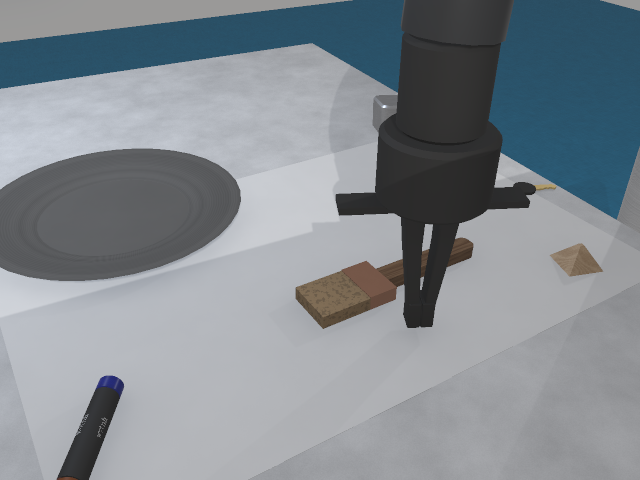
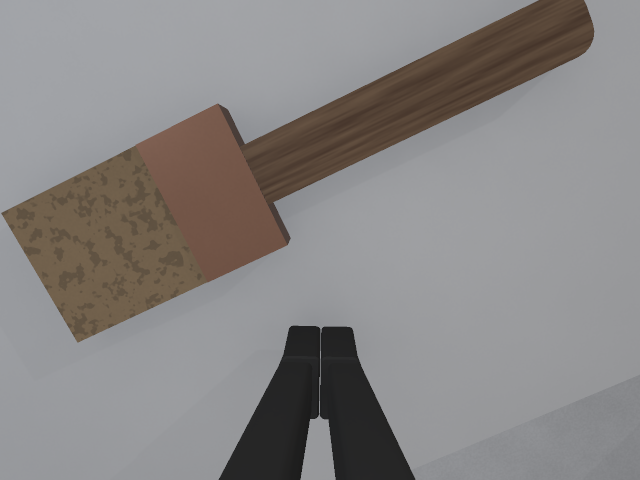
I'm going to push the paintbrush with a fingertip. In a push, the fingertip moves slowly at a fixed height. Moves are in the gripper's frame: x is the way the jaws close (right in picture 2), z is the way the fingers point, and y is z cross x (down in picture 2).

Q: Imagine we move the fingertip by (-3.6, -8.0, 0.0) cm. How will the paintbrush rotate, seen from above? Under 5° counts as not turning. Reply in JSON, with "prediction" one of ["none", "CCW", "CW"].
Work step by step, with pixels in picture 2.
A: The push goes from (320, 352) to (198, 84).
In picture 2, it goes mostly up.
The center of mass is at (253, 177).
The push's line passes left of the center of mass.
Pushing up, left of the center of mass, turns it clockwise.
Answer: {"prediction": "CW"}

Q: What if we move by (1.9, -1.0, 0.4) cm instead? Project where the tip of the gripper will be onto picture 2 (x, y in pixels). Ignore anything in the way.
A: (380, 319)
